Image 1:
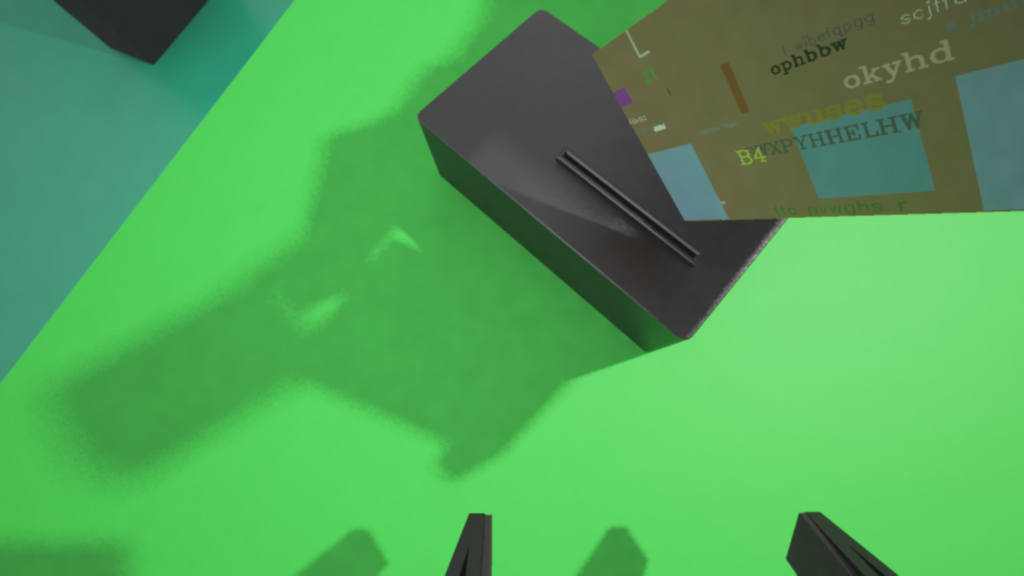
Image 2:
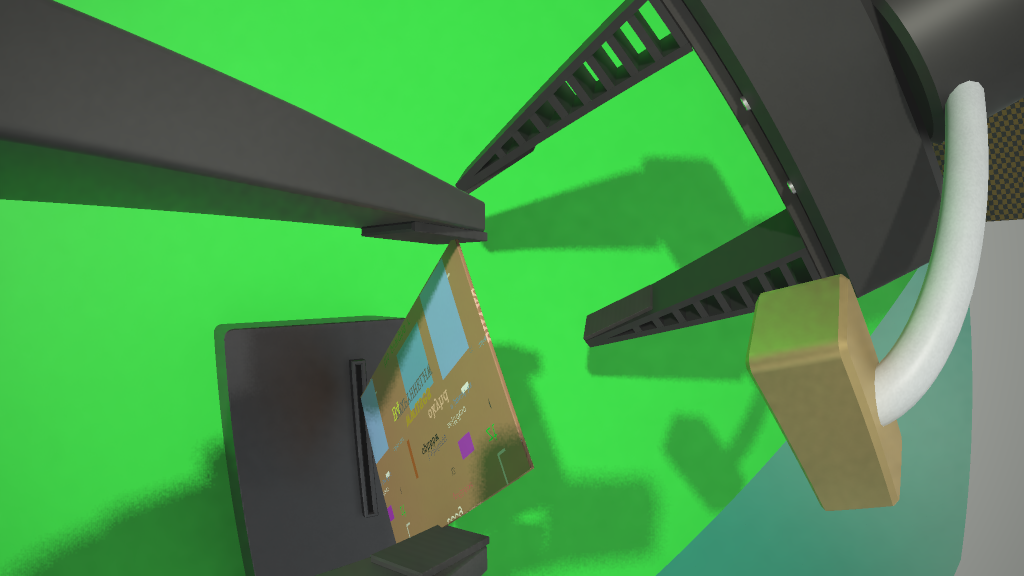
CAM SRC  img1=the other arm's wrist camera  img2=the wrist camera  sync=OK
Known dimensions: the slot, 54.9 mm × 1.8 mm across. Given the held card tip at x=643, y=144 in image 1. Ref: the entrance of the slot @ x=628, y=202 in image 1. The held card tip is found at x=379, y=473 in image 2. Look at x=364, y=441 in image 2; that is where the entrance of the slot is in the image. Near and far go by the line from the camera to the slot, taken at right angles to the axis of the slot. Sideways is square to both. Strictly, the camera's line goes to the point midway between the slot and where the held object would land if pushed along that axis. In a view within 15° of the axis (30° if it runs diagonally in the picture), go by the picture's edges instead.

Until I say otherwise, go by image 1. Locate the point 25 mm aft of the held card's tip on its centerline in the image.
x=719, y=122
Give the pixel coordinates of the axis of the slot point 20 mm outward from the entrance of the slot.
x=645, y=169
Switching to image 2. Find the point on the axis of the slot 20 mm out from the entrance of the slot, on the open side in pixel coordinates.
x=386, y=454
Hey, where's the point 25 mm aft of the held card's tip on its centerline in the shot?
x=401, y=446
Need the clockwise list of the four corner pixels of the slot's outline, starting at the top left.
x=356, y=366, x=361, y=366, x=373, y=510, x=369, y=511
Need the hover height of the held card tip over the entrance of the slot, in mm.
22.8 mm
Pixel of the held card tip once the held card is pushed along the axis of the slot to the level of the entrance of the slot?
x=355, y=456
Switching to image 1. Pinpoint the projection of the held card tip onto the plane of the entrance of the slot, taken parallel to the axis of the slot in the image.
x=623, y=185
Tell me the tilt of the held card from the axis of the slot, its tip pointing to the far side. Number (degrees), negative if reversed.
9
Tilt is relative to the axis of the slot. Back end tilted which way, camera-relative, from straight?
Toward the camera.
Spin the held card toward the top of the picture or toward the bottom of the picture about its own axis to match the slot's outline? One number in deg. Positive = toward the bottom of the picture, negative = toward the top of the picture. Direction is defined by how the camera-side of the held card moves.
3
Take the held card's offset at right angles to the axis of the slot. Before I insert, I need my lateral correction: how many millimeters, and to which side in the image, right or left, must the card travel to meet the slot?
3.7 mm, right
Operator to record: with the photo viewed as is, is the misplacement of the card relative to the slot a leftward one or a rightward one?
Leftward
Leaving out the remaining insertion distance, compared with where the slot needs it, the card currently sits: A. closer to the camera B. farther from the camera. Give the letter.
B
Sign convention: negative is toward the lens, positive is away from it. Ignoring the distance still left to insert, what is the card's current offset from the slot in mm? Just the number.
5.1
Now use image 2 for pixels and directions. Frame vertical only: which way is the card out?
Toward the bottom
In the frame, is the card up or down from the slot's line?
It's down from the line in the frame.
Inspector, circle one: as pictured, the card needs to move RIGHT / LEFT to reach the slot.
Right
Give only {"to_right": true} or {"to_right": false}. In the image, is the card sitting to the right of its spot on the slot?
{"to_right": false}
